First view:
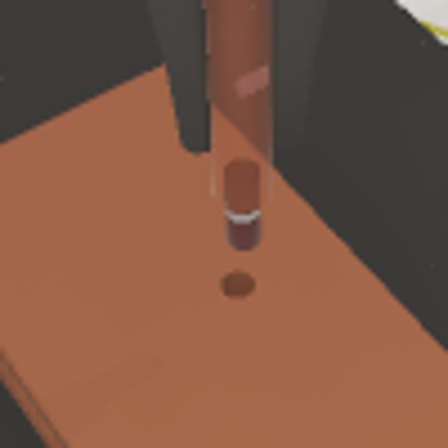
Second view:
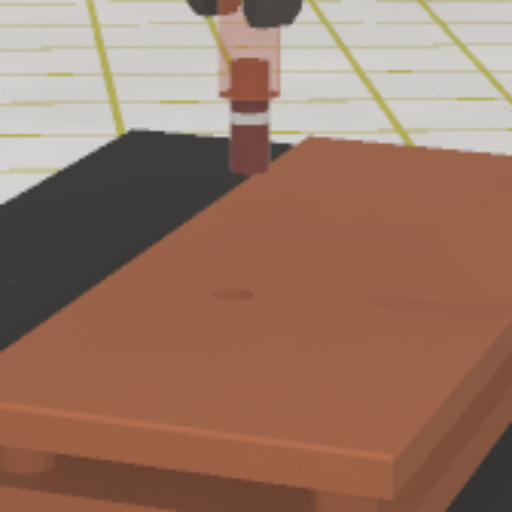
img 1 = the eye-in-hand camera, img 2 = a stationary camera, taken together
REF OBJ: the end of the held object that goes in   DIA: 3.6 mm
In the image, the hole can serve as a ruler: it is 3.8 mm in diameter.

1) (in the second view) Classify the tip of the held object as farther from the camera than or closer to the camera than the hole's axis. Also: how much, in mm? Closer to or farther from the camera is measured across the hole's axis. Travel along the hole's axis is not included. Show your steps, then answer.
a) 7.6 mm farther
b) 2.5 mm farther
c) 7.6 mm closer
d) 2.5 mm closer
The second view: tip at (249, 170), hole at (232, 294)
The first view: tip at (243, 238), hole at (237, 284)
Let g be the gap along the axis, d the offset away from the second view's camera, and s the offset to the right in the second view
s ≈ 1.4 mm
In the second view it looks 11.3 mm out along the axis: 0.96 g + 0.3 d = 11.3
In the first view it looks 1.0 mm across the axis (right is positive): 0.76 d - 0.65 s = 1.0
Solving: g = 11.0 mm, d = 2.5 mm
Answer: b
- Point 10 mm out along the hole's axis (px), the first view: (233, 226)
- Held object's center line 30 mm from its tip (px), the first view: (237, 14)
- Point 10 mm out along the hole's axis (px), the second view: (233, 188)
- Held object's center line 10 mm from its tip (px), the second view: (249, 62)
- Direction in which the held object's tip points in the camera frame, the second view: [0.00, 0.96, 0.27]
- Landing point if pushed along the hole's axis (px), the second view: (248, 287)
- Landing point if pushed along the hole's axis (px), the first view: (247, 303)
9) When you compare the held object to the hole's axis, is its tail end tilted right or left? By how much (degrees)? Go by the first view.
Right, 1°
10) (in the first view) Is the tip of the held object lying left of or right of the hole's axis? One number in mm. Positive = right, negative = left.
1.0
